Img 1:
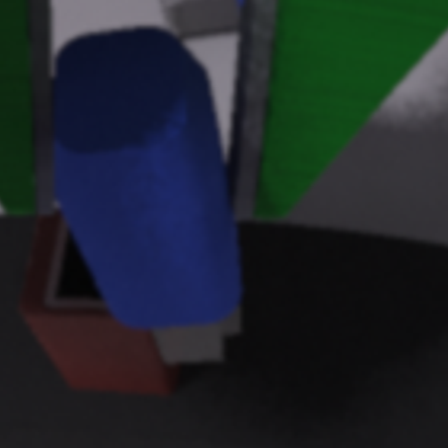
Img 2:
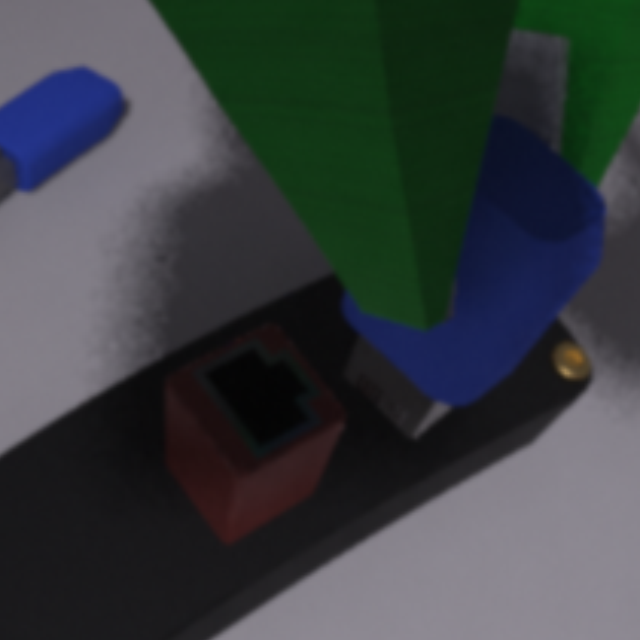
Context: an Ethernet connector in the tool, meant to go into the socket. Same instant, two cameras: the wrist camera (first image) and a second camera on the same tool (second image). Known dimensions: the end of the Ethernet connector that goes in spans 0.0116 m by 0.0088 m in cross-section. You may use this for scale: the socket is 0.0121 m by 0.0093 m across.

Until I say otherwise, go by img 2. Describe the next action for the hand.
Twist the Ethernet connector 10° clockwise, as seen from its upper end. Move the Ethernet connector 15.3 mm left and 5.7 mm to the near side. Then guide it straight in.
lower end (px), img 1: (191, 318)
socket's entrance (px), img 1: (90, 258)
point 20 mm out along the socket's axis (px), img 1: (46, 168)
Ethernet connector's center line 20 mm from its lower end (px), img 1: (164, 227)
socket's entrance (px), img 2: (256, 396)
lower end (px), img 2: (395, 392)
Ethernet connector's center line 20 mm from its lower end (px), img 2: (444, 306)
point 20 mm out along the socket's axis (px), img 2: (277, 306)
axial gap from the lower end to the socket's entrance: 1.9 mm
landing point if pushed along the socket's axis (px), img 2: (391, 399)
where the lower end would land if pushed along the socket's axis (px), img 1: (193, 325)
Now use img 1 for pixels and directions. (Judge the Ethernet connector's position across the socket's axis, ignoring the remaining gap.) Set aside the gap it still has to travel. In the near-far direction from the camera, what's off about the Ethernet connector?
It's too near the camera.
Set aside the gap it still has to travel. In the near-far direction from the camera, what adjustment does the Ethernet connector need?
Move it farther from the camera.
